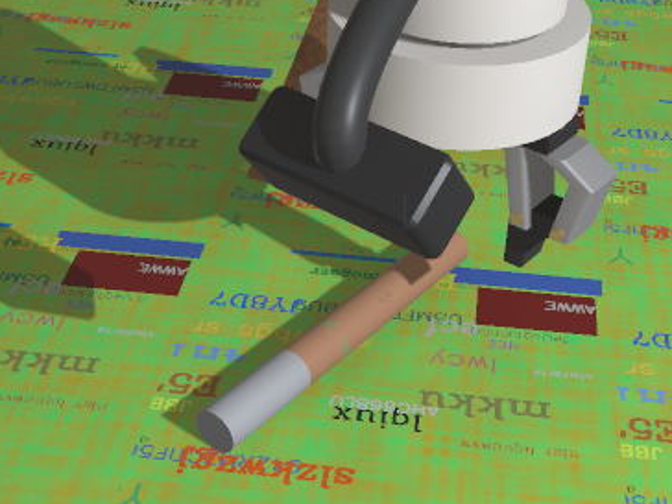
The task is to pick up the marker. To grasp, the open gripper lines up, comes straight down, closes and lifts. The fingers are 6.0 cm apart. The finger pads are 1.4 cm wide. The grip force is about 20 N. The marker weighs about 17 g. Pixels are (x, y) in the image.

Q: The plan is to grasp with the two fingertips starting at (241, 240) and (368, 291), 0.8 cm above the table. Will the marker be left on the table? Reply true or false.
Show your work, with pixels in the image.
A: Way in: a finger hits the marker at (387, 279).
Answer: true
